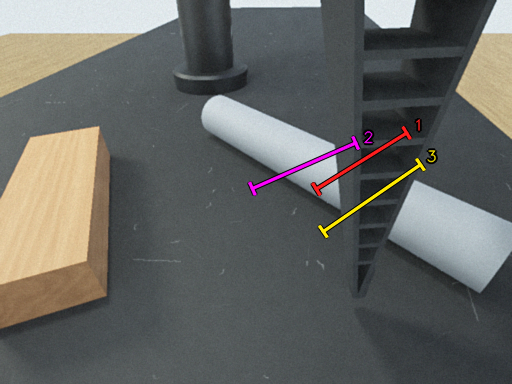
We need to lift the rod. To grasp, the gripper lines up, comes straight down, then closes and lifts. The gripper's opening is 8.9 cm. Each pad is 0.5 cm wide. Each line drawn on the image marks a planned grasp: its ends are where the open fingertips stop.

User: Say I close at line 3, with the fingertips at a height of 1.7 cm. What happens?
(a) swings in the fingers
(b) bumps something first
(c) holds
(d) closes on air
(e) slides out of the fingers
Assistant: c
